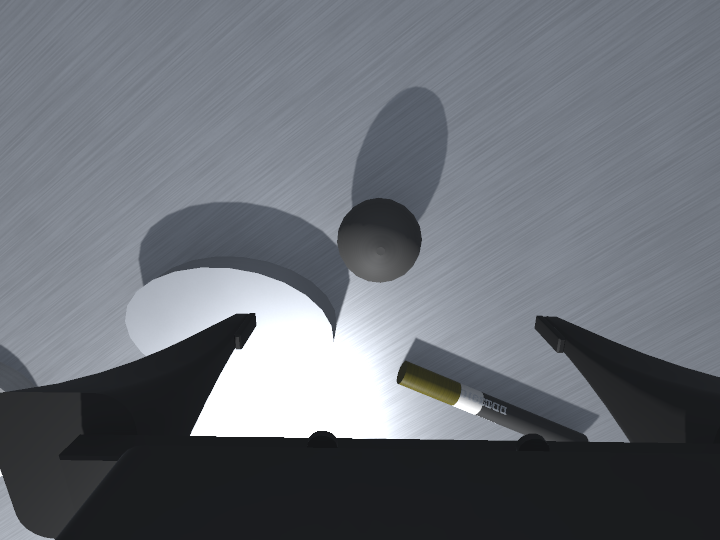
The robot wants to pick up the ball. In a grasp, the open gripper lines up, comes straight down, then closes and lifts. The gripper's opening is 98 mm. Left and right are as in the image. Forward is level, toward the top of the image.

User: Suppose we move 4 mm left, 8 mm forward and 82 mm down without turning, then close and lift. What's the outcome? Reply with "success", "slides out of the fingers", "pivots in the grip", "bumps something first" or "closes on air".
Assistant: success

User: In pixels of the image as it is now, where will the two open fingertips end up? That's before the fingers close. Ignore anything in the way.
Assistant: [288, 243] and [467, 244]
